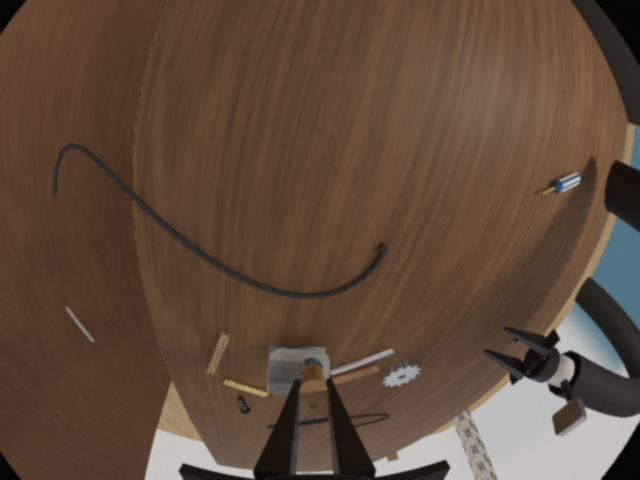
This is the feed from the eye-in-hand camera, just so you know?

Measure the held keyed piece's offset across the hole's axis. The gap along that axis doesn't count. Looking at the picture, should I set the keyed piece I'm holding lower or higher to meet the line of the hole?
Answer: higher

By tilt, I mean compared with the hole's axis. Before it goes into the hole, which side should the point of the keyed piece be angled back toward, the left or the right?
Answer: It should be angled back toward the left.

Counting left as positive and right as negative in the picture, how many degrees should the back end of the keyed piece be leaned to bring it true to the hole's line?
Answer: -9°

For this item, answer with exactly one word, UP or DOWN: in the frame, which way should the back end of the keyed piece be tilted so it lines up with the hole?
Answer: UP

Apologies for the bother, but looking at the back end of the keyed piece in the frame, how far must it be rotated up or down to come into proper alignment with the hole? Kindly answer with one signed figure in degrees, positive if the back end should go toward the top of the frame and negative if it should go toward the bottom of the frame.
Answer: +2°

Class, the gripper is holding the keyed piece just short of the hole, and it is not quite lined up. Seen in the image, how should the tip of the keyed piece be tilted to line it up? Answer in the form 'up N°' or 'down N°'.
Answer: down 2°
